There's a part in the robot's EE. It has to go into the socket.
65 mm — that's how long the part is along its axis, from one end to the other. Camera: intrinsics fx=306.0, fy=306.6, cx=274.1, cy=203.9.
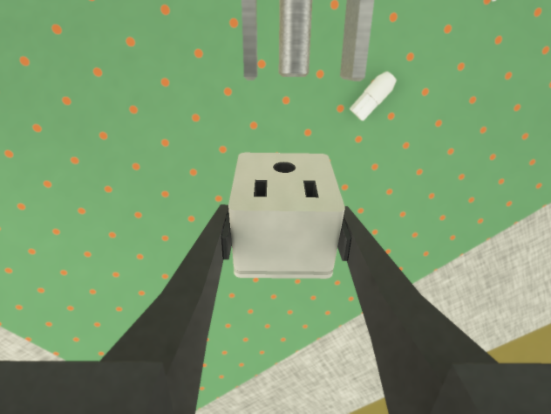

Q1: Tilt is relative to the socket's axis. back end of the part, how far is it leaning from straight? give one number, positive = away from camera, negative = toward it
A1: +11.2°
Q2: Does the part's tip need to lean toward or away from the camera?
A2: It needs to lean away from the camera.
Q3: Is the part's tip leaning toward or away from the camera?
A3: It's leaning toward the camera.
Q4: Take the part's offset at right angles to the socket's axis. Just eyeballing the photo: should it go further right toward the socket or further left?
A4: It should go further left.
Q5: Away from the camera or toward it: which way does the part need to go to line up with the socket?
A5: away
